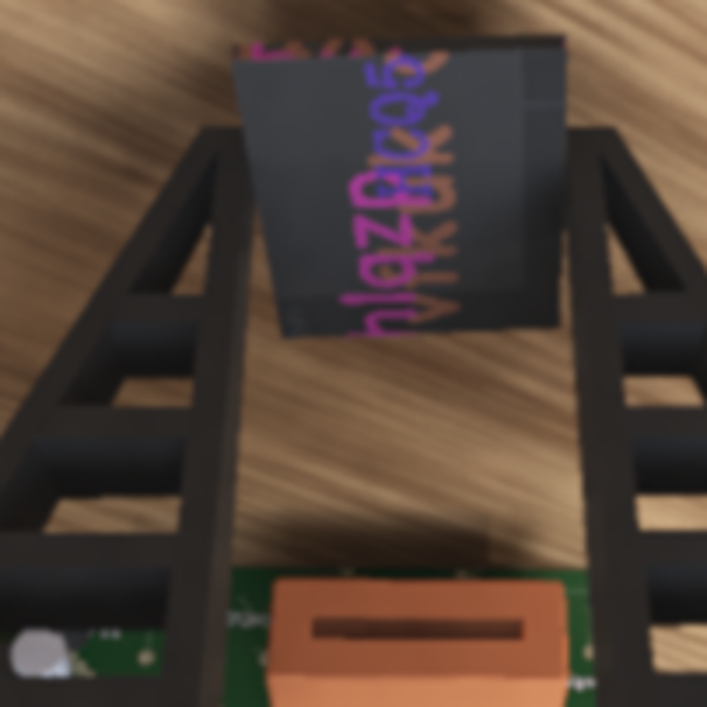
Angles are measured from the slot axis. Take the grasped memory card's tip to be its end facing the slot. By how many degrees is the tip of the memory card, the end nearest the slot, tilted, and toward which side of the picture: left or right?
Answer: 3.1° to the right

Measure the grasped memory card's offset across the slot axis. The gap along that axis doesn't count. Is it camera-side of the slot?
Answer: Yes.

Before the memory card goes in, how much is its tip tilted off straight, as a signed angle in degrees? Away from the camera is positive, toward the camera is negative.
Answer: -3.0°

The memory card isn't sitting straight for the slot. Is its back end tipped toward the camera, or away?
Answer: Away
